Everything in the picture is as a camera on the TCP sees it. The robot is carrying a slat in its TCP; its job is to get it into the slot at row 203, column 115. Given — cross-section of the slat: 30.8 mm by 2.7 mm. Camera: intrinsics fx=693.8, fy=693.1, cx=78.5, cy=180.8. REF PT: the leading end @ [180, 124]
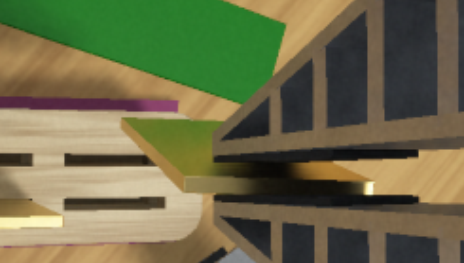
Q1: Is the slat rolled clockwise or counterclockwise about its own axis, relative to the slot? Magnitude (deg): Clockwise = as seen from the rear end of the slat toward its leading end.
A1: Clockwise, 1°

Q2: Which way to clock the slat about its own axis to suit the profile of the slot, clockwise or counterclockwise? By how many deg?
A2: Counterclockwise, 1°

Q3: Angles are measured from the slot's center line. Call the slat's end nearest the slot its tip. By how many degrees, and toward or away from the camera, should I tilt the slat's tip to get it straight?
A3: 8 degrees, toward the camera.

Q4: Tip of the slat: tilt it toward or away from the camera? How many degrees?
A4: Toward, 8°

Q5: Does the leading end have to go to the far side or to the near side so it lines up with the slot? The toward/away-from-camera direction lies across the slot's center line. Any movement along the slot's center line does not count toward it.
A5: Near side

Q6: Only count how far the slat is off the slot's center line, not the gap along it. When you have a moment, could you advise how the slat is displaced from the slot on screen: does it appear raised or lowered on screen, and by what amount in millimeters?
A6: Raised, 24 mm

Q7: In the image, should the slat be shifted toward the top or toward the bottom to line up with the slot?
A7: Toward the bottom

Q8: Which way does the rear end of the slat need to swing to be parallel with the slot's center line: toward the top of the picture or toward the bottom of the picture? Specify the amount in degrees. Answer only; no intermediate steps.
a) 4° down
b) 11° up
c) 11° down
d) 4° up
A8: b

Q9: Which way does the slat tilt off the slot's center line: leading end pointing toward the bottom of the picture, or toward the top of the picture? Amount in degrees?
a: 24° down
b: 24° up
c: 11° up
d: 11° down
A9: c
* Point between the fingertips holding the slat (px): [251, 178]
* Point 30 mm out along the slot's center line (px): [151, 214]
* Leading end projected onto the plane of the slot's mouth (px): [138, 126]
